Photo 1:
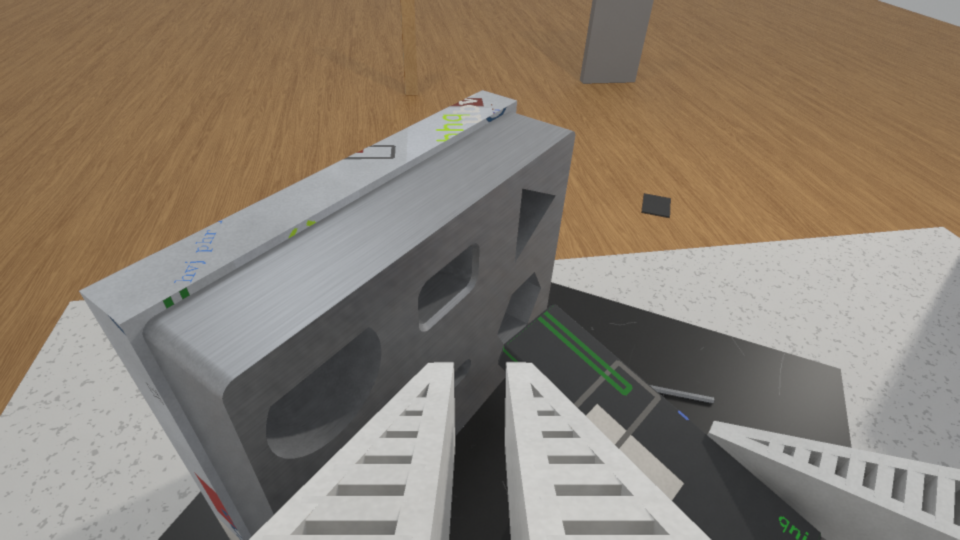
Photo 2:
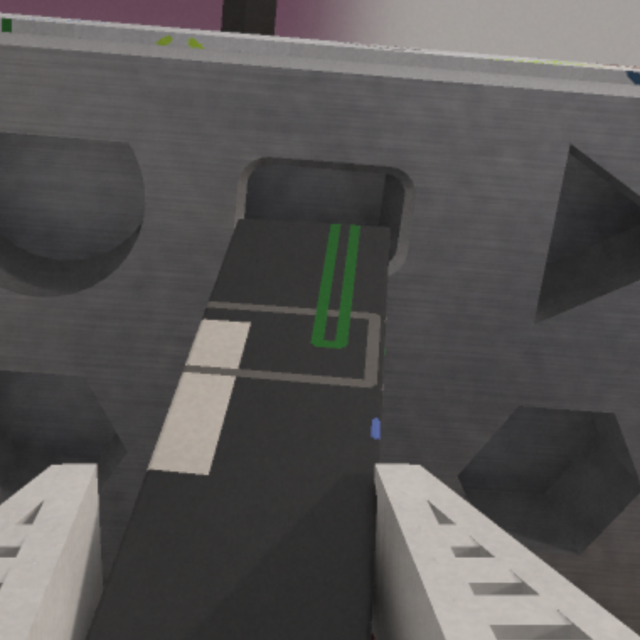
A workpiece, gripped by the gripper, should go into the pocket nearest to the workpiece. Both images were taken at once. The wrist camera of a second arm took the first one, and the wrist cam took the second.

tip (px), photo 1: (525, 332)
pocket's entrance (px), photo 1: (450, 286)
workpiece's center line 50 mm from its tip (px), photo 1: (661, 456)
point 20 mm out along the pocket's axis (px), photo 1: (500, 311)
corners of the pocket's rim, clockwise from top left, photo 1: (421, 289), (477, 243), (475, 283), (422, 331)
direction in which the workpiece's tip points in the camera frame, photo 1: [-0.70, -0.62, 0.35]
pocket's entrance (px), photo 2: (323, 219)
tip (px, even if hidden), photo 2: (312, 253)
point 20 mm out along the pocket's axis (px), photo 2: (334, 248)
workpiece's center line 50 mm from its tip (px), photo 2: (269, 474)
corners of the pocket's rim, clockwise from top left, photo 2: (249, 164), (409, 177), (395, 271), (240, 259)
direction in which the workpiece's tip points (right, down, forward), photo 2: [0.16, -0.52, 0.84]
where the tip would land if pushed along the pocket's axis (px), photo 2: (299, 205)
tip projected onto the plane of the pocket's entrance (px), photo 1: (441, 289)
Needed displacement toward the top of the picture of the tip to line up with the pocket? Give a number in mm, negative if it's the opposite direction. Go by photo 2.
-3
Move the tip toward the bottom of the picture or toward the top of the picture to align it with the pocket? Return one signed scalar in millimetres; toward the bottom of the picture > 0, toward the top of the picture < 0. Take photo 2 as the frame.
3
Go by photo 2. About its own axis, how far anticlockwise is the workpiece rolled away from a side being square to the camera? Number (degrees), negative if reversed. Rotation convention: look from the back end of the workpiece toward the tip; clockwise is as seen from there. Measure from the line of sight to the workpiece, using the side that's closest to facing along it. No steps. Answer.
8
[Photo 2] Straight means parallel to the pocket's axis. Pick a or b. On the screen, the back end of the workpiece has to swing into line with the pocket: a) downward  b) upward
b
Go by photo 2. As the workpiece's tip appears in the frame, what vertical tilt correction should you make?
Tip tilted down
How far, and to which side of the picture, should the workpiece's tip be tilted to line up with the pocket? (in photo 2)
9° to the left
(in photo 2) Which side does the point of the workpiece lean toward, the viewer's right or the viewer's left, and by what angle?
The viewer's right, 9°
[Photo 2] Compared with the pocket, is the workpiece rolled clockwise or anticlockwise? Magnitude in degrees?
anticlockwise, 5°
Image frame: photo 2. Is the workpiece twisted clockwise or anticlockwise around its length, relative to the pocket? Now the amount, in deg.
anticlockwise, 5°
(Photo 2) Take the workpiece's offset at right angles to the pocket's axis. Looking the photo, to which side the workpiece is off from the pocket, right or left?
Left
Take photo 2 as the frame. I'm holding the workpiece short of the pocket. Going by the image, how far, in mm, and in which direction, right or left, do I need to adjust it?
5 mm, right
